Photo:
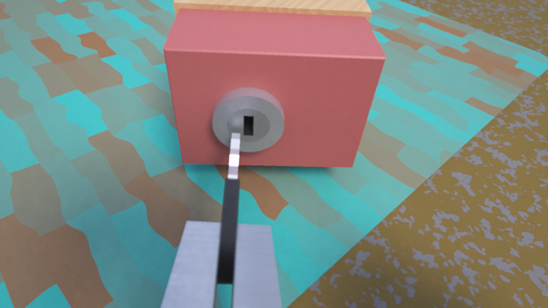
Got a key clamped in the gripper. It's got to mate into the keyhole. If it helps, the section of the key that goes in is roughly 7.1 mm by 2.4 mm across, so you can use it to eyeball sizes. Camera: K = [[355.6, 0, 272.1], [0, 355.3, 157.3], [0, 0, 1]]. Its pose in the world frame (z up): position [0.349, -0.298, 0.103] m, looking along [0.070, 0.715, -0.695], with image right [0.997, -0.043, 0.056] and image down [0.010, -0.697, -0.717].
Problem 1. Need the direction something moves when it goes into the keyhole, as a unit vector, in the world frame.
[0.02, 1.00, 0.00]
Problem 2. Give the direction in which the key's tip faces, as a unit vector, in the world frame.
[0.02, 1.00, 0.00]
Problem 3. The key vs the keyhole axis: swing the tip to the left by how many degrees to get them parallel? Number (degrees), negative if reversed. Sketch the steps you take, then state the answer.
Tip at (235, 135)
30 mm back along its center line: (229, 216)
If it were straight, that would be at (229, 216)
The difference has a component of 0.0 px to the right
At about 4.15 px/mm, that's 0.0 / 4.15 = 0.0 mm
Its rear end leans asin(0.0 / 30) = 0° that way
Answer: 0
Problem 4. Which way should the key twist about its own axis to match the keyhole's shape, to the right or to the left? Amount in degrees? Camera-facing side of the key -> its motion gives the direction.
Left, 4°
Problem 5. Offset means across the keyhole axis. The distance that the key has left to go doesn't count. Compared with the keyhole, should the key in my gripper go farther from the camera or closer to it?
It should go closer to the camera.
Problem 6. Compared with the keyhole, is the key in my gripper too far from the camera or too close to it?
It's too far from the camera.
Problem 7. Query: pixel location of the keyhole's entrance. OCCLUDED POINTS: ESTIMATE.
(248, 125)
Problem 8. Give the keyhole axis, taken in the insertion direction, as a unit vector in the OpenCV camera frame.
[-0.02, -0.70, 0.72]
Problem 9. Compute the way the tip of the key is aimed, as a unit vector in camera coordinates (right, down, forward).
[-0.02, -0.70, 0.72]
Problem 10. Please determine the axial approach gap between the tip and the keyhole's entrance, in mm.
1.9 mm
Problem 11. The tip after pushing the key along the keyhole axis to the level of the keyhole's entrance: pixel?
(236, 131)
